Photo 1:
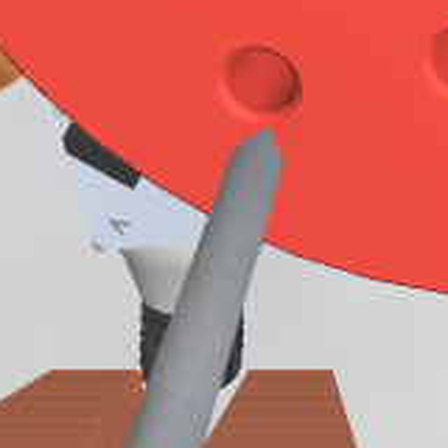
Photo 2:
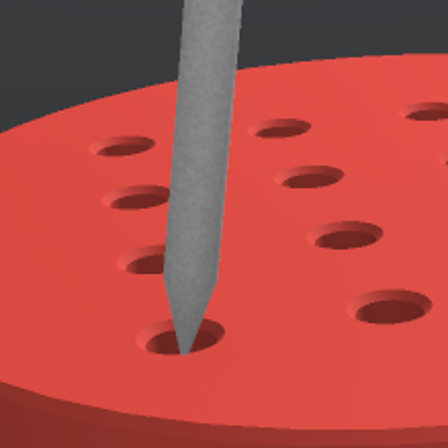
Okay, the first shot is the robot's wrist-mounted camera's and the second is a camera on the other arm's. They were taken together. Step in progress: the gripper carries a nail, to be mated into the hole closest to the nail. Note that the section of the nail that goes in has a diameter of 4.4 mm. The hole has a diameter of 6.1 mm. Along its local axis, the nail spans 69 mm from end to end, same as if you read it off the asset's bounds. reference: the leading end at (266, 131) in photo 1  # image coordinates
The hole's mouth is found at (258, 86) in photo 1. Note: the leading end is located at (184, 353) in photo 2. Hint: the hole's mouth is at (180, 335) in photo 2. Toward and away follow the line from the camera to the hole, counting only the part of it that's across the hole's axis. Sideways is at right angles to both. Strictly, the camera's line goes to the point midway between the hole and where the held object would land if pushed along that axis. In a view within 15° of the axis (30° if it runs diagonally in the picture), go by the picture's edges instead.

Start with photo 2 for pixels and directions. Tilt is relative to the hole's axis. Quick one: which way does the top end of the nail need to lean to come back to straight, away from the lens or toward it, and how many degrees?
Toward the lens, 4°
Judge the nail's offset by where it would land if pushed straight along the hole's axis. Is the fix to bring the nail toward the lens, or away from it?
Away from the lens, 4.2 mm.
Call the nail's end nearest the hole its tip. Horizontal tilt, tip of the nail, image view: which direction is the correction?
Right
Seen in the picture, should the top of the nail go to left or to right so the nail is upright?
left
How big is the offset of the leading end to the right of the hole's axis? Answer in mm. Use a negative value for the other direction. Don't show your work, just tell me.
0.1
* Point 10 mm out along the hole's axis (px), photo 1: (219, 144)
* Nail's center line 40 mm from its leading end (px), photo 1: (181, 393)
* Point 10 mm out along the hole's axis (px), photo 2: (167, 224)
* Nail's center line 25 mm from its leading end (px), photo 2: (209, 50)
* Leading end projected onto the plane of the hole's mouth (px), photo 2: (184, 356)
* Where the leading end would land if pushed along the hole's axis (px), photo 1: (267, 130)
